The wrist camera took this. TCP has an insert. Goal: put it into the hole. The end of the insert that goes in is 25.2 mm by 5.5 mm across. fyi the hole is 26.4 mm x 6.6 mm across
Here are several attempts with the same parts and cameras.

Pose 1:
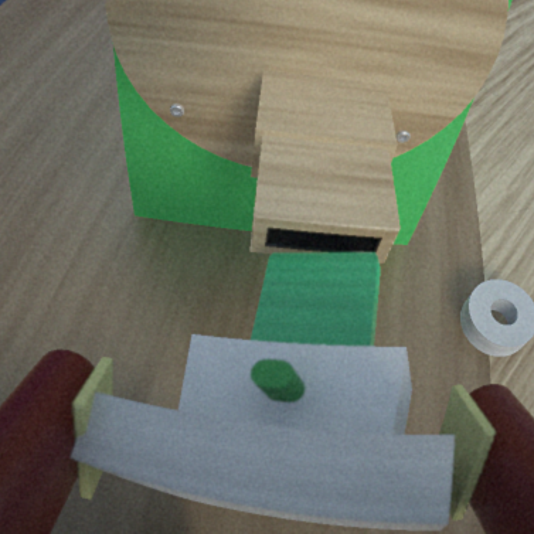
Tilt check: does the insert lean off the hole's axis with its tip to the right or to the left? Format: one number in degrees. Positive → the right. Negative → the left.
+8

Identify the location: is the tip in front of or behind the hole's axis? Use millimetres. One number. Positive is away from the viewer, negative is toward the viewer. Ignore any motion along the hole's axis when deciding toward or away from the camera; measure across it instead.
-1.9

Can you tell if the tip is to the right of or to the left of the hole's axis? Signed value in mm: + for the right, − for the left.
+0.5

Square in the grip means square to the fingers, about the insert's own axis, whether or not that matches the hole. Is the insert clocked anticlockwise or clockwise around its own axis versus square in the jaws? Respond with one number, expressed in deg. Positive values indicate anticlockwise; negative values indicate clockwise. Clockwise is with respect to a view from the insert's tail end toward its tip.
+21

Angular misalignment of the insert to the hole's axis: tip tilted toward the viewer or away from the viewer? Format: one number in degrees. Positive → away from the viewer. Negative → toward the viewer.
-3

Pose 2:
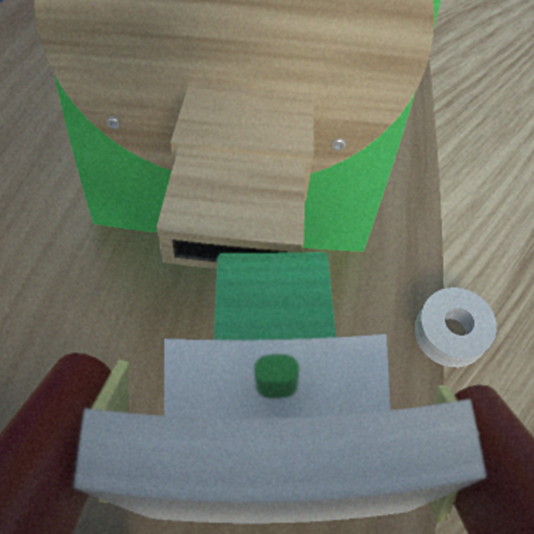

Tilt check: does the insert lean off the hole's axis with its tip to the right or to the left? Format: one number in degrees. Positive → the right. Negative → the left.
-5

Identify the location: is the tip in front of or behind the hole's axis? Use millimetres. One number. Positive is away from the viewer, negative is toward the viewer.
-3.9

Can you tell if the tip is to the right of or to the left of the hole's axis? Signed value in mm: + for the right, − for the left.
+10.4

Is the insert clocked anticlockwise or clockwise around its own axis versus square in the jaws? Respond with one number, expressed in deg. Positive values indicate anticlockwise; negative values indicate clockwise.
+6

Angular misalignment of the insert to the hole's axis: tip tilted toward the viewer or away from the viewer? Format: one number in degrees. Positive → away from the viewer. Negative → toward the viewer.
0

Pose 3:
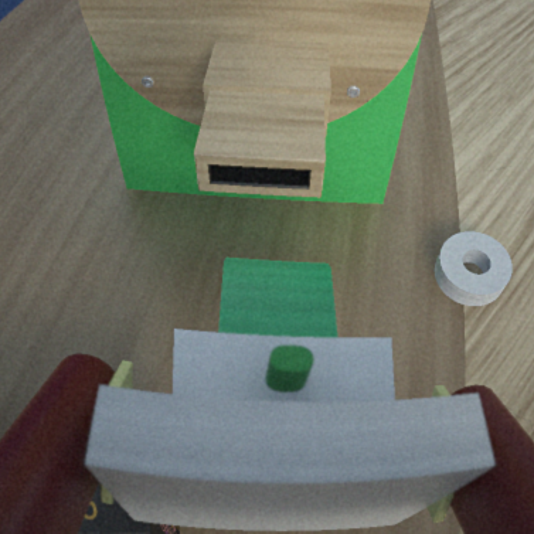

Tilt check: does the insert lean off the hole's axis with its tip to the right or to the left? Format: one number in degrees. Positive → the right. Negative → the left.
-3

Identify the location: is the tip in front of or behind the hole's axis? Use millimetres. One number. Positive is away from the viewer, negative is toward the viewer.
+2.8

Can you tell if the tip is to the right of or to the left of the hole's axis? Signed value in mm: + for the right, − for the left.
+6.3

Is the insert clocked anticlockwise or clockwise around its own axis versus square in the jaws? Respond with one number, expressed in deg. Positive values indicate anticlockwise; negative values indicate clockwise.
0

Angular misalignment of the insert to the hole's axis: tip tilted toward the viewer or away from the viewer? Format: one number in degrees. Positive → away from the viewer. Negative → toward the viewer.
+4

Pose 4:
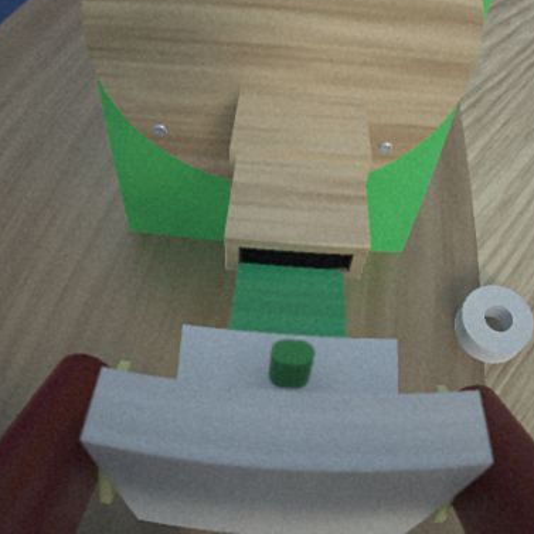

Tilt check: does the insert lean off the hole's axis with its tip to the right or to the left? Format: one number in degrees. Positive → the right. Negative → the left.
0

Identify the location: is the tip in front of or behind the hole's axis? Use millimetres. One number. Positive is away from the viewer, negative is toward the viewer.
+1.6

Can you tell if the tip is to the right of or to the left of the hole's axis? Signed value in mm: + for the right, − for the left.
-1.2

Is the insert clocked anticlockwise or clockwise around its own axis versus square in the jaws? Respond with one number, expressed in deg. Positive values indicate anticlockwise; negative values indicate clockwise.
+3

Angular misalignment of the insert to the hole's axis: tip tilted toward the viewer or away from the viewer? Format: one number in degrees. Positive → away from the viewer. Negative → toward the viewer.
+8

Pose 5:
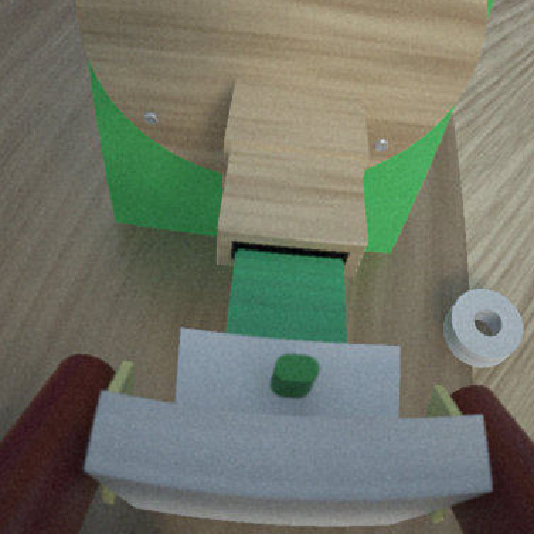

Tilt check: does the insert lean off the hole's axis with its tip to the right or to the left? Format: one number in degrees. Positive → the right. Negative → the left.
0

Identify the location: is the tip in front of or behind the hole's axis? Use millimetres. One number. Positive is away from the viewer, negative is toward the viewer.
0.0

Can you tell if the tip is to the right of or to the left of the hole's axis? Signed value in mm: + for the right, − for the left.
0.0

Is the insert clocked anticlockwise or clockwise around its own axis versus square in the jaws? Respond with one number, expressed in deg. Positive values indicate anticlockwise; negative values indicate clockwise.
0

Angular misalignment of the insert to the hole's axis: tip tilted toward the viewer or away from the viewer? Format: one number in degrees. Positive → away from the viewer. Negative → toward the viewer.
0

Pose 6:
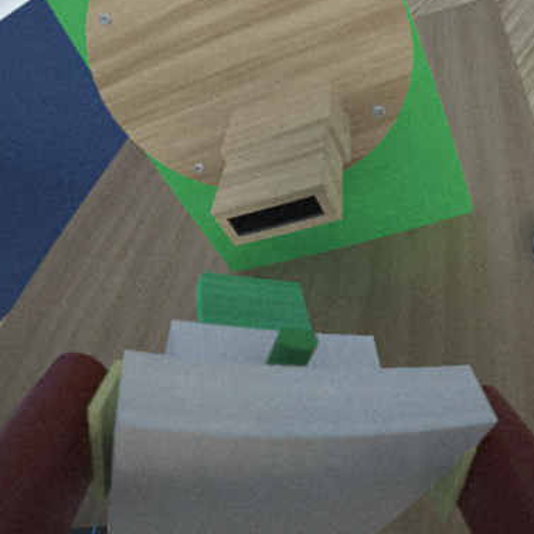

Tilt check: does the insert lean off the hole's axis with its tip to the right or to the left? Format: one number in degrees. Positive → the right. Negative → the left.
-13

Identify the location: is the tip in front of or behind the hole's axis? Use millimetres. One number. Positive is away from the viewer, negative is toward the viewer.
+0.6

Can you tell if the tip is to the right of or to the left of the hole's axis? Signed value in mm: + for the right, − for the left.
-3.7

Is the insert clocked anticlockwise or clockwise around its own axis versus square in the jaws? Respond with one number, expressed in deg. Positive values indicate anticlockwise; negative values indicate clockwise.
-9

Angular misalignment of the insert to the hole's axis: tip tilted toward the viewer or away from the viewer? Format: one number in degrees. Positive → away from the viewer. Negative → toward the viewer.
+9

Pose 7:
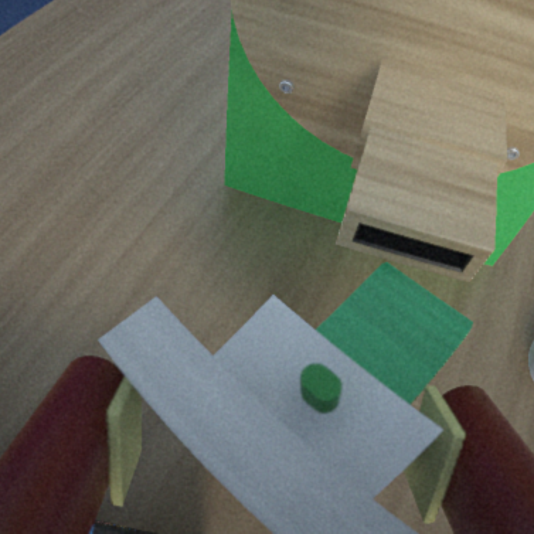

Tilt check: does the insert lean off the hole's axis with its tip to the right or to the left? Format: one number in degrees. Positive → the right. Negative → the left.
+27

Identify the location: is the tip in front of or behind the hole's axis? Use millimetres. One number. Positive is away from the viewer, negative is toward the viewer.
+4.8

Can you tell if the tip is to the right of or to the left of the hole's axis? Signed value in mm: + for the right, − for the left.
+5.2

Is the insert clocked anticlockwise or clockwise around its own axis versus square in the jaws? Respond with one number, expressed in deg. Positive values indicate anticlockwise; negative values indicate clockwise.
+12
